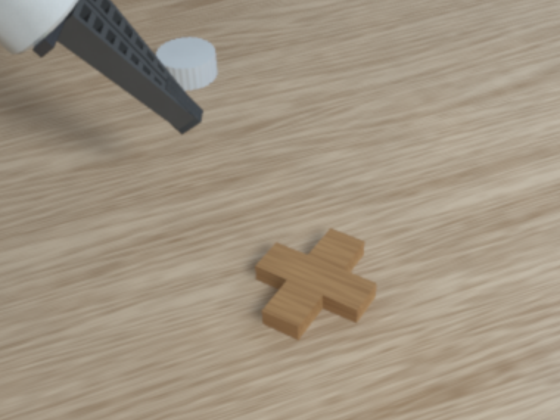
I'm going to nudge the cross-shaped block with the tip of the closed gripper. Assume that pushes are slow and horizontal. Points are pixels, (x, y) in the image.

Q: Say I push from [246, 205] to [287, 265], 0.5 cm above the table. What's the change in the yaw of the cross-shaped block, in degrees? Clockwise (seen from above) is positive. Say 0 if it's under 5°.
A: -17
